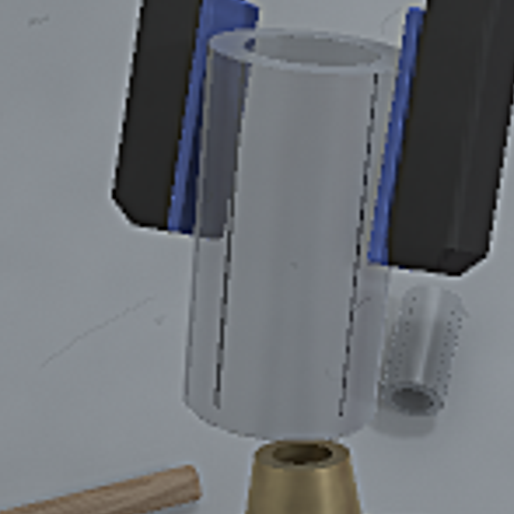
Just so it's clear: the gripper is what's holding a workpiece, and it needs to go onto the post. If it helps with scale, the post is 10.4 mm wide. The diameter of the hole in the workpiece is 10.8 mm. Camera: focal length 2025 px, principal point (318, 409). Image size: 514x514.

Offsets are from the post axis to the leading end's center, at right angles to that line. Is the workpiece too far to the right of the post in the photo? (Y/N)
N
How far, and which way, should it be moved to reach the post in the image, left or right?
1.8 mm right
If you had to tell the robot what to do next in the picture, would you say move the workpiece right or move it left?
I'd say move it right.
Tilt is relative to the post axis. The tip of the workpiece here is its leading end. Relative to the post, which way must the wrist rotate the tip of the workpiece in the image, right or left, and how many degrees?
Right, 6 degrees
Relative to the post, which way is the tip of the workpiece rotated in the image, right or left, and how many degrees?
Left, 6 degrees
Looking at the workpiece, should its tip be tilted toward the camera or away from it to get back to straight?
toward
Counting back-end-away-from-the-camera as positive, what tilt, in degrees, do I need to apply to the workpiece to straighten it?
3 degrees
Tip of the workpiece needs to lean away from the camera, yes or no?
No
